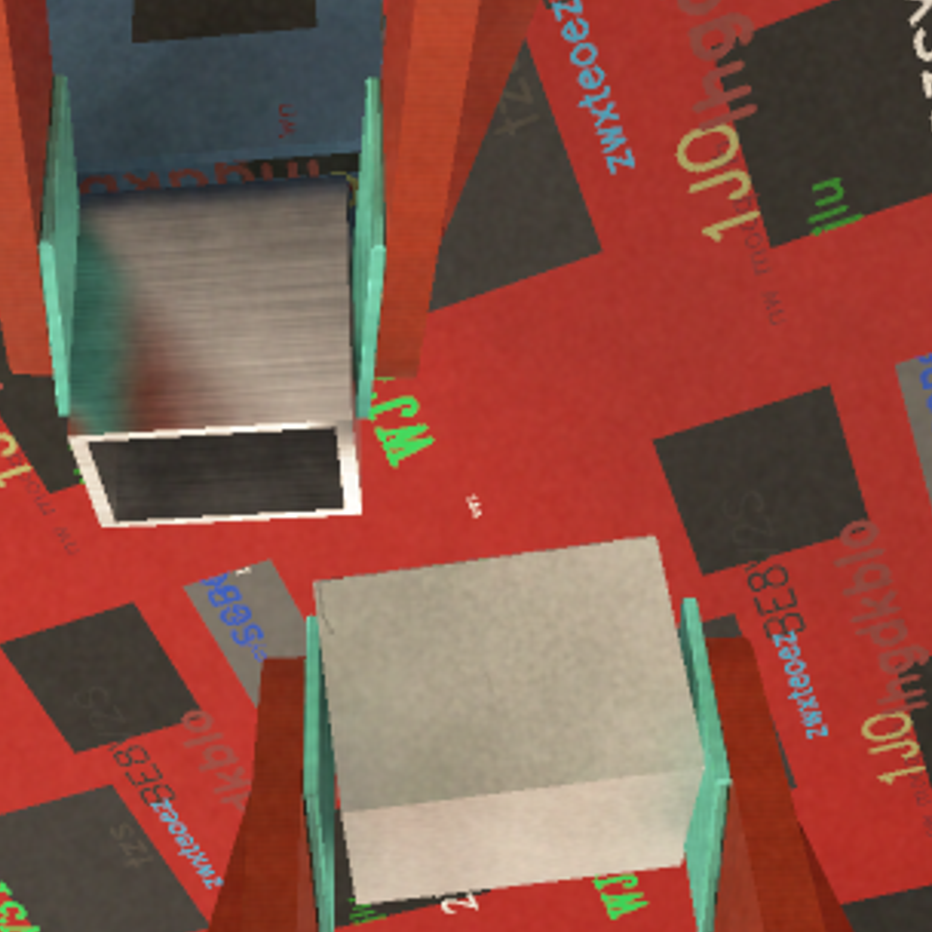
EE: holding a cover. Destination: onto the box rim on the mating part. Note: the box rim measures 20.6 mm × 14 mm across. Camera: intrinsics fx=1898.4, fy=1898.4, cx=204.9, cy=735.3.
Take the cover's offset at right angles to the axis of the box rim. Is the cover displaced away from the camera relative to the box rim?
Yes
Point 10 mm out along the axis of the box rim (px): [219, 596]
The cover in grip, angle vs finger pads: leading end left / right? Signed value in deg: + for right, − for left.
-6
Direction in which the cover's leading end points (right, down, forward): [-0.08, -0.89, 0.44]
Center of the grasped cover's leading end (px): [482, 616]
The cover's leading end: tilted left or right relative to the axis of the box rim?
Left
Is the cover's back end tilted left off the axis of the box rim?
No
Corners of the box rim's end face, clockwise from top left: [67, 436], [352, 419], [362, 513], [101, 528]
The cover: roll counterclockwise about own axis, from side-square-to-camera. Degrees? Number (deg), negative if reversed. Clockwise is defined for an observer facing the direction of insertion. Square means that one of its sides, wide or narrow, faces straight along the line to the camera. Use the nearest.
-5
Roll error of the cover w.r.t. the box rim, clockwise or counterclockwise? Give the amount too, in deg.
0°
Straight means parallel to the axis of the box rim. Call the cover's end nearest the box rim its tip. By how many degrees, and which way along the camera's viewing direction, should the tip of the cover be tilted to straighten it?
4° toward the camera
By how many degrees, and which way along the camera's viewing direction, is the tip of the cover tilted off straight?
4° away from the camera
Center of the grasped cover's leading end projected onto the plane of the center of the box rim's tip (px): [476, 511]
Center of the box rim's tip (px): [220, 476]
